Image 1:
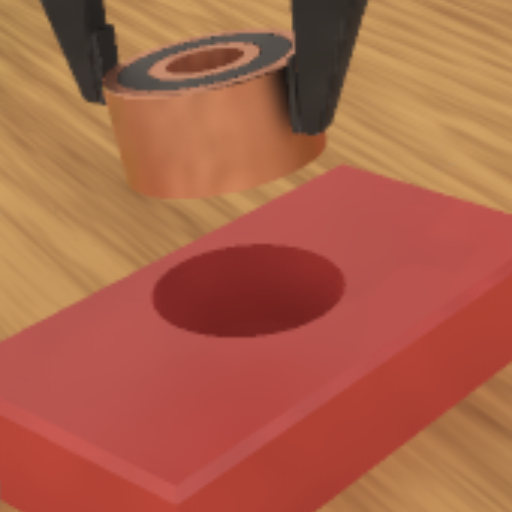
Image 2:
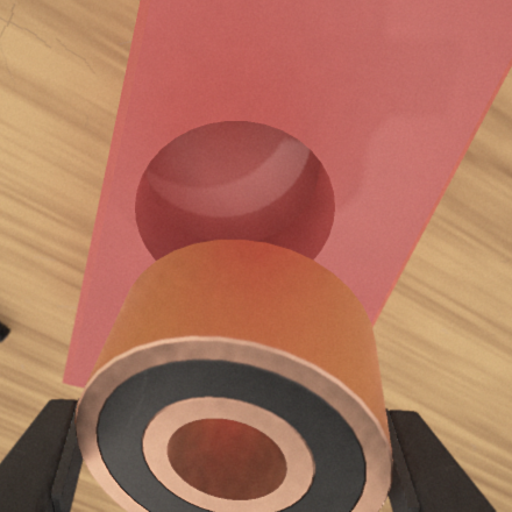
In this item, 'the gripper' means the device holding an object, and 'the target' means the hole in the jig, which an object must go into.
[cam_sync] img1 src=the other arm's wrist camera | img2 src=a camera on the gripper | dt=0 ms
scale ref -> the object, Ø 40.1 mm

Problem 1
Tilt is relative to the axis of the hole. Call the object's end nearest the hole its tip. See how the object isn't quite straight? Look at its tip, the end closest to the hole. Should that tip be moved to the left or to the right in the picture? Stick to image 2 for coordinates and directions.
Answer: Left
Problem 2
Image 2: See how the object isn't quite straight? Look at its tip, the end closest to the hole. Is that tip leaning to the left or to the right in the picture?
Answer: Right
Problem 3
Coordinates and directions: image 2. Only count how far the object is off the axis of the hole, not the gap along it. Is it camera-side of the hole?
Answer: No.
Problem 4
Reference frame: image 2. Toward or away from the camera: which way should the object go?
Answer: Toward the camera
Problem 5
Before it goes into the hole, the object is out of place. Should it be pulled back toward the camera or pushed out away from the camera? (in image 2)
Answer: Pulled back
